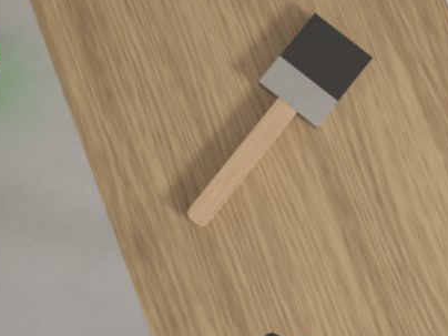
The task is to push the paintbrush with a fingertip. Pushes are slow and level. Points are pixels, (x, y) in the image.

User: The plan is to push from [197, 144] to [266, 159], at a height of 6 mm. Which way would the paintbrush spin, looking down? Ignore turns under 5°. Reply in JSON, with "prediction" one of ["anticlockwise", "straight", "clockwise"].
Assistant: {"prediction": "anticlockwise"}
